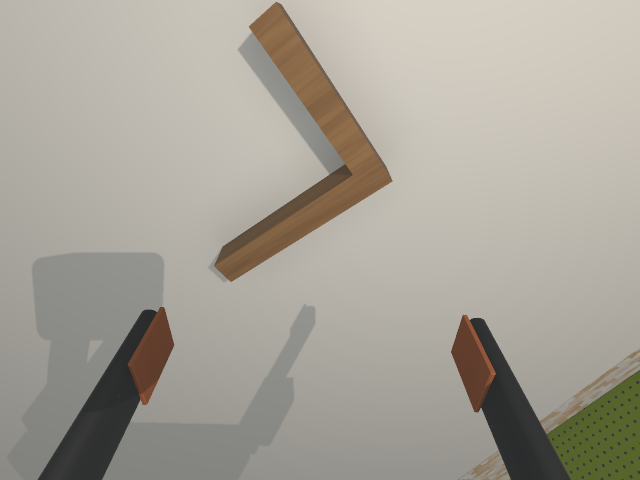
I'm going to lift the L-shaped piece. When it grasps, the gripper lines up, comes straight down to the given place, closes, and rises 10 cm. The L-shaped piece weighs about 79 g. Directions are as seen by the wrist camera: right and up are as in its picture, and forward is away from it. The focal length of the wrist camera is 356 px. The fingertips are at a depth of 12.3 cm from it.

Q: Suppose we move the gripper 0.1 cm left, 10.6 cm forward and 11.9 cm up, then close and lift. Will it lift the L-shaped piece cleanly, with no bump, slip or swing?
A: Yes

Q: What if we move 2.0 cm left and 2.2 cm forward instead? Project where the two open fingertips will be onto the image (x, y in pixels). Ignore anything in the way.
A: (144, 313) and (387, 319)

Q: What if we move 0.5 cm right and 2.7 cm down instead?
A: (184, 403) and (470, 410)

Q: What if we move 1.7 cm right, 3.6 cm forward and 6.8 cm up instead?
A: (241, 155) and (462, 161)

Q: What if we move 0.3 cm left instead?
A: (160, 326) and (446, 333)
